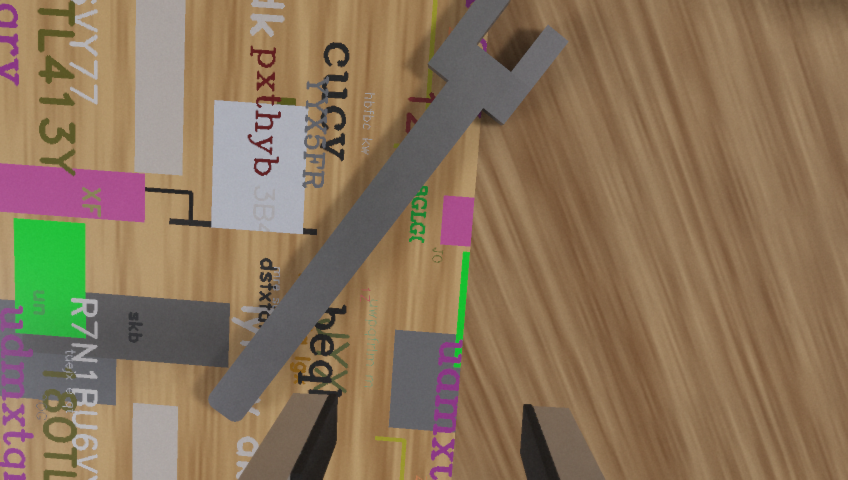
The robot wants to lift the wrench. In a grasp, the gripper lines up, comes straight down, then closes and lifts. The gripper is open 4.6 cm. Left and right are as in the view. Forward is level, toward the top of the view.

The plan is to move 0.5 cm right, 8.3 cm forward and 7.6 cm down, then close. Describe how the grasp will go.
A finger hits the wrench on the way in.
